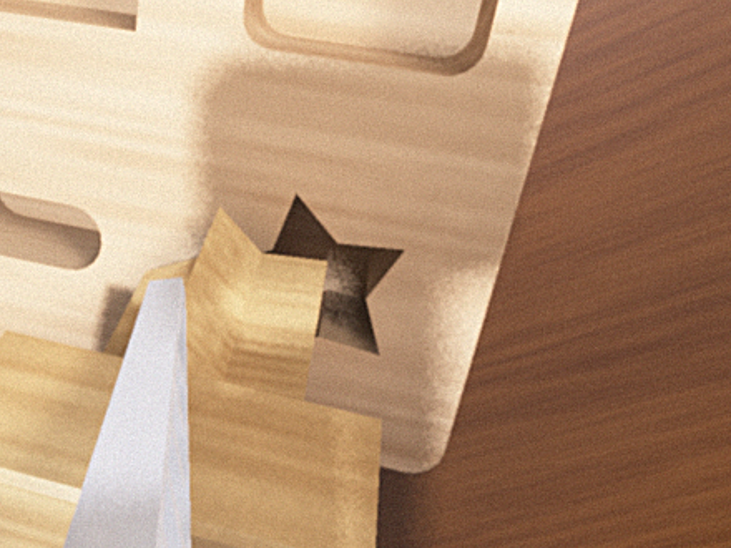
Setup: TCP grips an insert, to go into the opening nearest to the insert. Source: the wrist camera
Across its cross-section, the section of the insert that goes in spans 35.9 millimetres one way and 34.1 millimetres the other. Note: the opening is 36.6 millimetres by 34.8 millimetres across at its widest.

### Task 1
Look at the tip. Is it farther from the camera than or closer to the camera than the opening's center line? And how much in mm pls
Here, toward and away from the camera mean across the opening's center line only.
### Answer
farther, 4.4 mm

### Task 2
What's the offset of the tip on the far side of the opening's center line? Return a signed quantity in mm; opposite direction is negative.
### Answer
4.4

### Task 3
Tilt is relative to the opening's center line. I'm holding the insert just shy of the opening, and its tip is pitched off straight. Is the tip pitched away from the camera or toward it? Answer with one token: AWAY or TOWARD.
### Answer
TOWARD

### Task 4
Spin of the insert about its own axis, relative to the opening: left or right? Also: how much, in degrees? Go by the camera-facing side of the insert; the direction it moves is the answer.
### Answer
right, 1 degree

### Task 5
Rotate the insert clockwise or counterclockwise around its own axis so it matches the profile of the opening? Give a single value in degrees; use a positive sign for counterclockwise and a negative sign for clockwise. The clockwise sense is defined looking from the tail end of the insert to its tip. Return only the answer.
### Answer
1
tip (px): (238, 291)
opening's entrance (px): (310, 287)
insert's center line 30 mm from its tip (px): (204, 395)
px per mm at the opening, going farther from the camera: 4.7
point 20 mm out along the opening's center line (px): (299, 334)
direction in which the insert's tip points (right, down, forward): [0.25, -0.52, 0.82]
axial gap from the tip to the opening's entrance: 3.3 mm
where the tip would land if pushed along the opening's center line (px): (241, 285)
